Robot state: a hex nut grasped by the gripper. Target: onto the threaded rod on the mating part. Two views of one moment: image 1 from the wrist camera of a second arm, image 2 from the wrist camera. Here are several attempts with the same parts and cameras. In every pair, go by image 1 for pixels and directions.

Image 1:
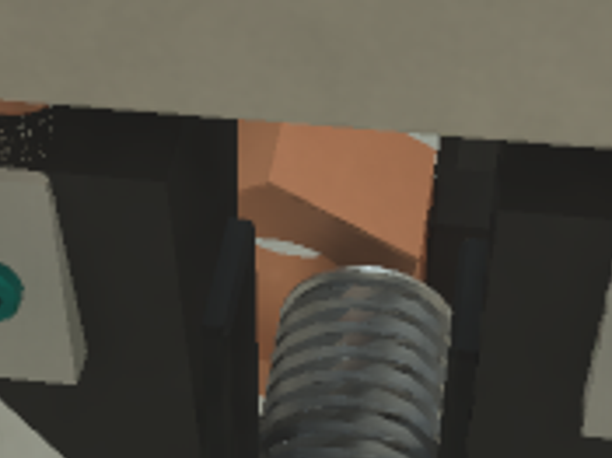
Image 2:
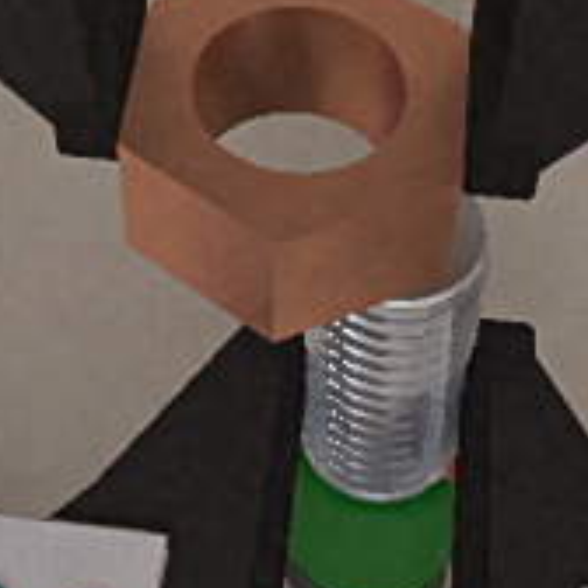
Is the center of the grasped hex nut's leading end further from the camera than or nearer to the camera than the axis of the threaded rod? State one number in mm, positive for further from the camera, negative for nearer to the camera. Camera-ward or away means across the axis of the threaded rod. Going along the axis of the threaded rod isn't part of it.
2.1

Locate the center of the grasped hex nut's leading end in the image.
[272, 303]

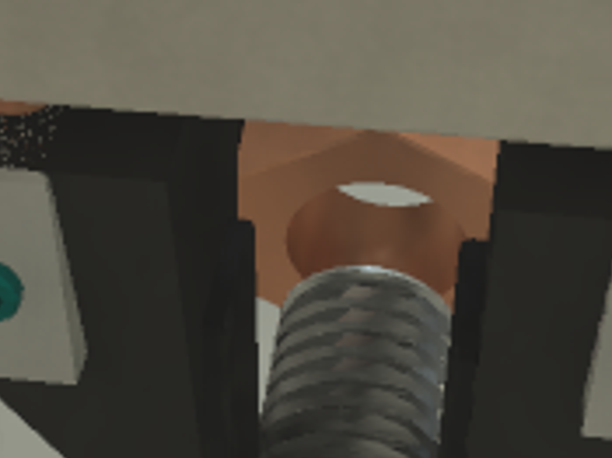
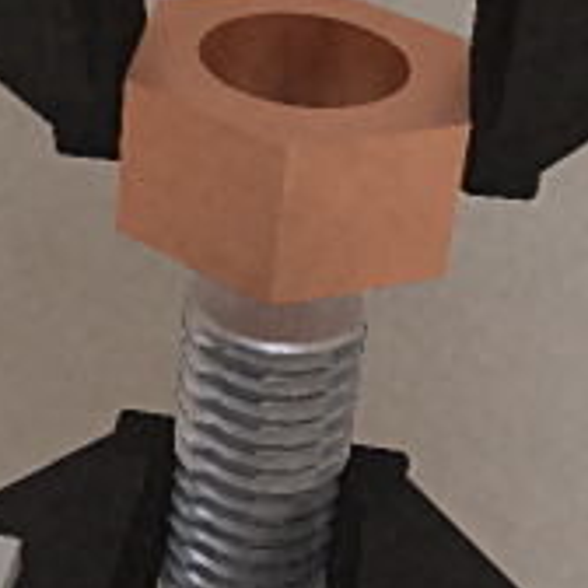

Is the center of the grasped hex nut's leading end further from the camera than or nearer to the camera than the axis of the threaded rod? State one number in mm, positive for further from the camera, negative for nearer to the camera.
-0.1

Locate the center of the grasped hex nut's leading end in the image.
[376, 249]
